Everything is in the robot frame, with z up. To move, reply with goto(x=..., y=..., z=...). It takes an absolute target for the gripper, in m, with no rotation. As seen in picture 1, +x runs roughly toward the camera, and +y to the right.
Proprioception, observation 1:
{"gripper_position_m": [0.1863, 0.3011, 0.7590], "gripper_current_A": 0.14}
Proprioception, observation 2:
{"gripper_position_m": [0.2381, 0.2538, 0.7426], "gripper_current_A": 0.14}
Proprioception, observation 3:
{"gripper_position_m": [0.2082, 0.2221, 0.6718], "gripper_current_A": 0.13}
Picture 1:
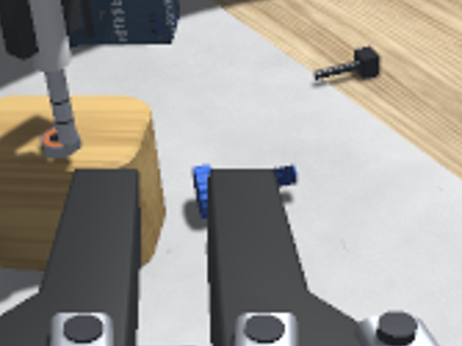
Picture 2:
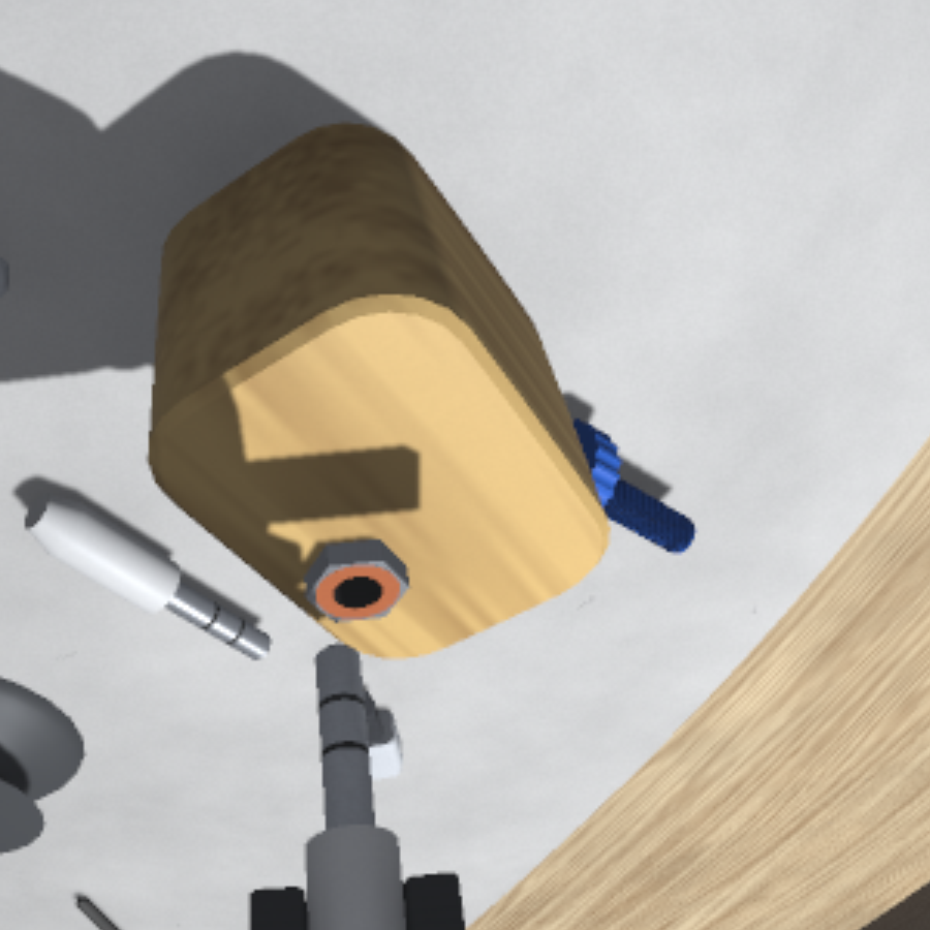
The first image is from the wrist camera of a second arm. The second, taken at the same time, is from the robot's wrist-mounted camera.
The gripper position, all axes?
[0.2082, 0.2221, 0.6718]
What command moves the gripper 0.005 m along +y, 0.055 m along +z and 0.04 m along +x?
goto(x=0.2482, y=0.2271, z=0.7268)
